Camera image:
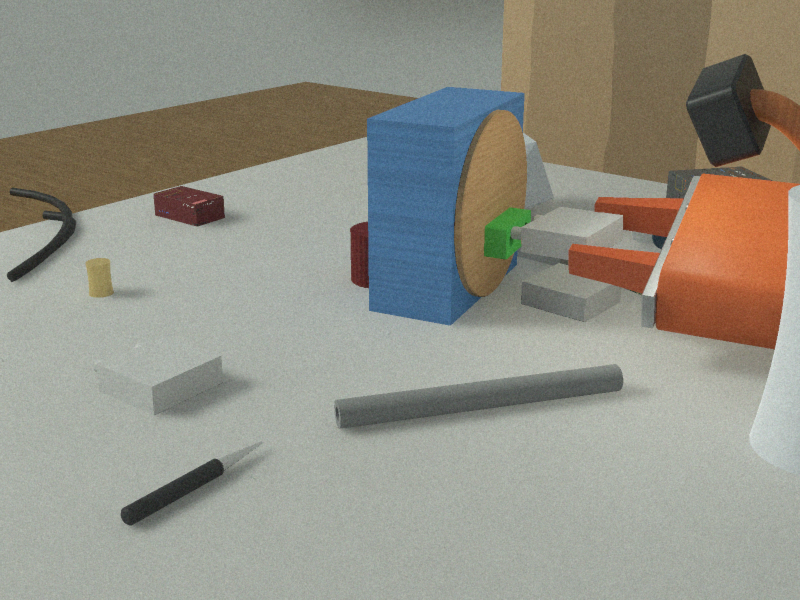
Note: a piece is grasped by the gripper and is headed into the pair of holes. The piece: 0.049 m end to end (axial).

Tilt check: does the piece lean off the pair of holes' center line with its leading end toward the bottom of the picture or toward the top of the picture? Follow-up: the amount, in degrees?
Up, 1°
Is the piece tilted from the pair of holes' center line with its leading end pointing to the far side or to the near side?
Far side
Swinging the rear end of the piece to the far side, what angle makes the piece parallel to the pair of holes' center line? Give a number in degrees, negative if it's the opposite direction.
13
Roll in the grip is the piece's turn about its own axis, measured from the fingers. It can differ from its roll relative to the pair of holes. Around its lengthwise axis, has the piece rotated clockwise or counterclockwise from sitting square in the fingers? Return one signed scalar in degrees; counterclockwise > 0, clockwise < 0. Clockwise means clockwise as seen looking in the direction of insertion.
-13
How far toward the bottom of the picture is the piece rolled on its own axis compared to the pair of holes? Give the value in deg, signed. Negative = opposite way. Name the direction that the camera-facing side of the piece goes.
2
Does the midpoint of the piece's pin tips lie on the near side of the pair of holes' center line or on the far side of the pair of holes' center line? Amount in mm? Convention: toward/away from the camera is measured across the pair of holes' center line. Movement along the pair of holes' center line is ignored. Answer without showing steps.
Near side, 2.4 mm
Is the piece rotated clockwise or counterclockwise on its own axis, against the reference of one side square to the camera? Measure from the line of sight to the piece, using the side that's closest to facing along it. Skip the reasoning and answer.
Counterclockwise
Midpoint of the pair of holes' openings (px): (518, 234)
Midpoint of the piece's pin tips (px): (524, 226)
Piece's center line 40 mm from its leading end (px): (589, 236)
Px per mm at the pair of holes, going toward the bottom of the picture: 1.8
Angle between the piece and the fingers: 13°
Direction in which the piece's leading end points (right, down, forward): [-0.78, -0.17, 0.60]
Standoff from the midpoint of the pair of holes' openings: 3.4 mm
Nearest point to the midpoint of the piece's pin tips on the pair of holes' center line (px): (524, 235)
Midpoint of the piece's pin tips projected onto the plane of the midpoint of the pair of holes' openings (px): (518, 225)
